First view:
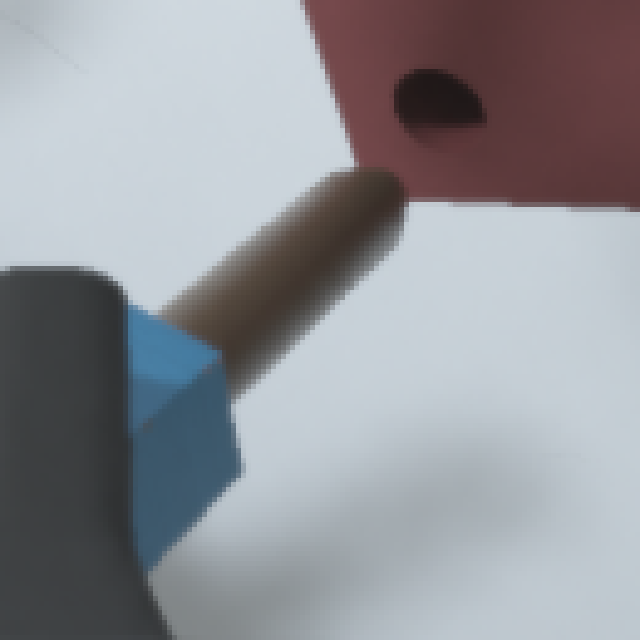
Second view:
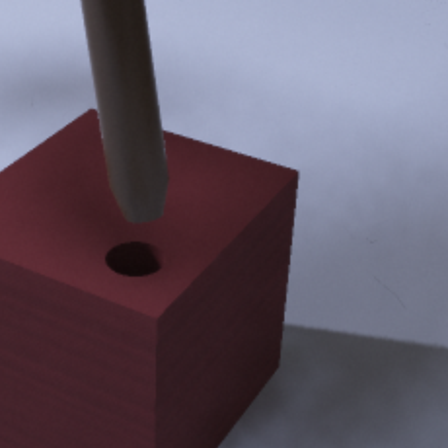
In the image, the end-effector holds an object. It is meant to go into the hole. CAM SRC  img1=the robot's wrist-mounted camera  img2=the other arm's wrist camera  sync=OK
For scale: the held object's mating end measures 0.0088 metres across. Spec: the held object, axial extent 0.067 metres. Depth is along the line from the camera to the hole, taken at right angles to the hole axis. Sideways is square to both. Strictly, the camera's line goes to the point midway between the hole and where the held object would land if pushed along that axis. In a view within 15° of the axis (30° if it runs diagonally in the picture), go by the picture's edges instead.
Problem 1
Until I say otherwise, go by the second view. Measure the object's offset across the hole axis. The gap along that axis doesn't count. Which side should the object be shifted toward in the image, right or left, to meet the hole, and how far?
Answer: Left, 1 mm

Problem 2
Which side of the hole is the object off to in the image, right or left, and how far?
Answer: Right, 1 mm

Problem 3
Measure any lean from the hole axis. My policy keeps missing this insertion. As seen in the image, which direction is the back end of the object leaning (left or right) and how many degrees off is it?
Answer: Left, 8 degrees

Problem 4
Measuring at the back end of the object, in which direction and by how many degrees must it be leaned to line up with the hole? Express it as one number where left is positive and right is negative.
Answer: -8°

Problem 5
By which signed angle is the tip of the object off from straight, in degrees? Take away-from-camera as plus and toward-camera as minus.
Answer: -15°

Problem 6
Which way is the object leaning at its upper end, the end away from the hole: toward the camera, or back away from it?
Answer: Back away from it

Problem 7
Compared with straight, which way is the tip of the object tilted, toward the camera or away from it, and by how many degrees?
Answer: Toward the camera, 15°

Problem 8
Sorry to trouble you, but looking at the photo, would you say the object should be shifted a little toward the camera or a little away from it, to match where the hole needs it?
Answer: away

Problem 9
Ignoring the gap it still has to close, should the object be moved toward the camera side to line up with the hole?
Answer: No

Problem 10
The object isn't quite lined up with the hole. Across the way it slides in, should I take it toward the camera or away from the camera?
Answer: away
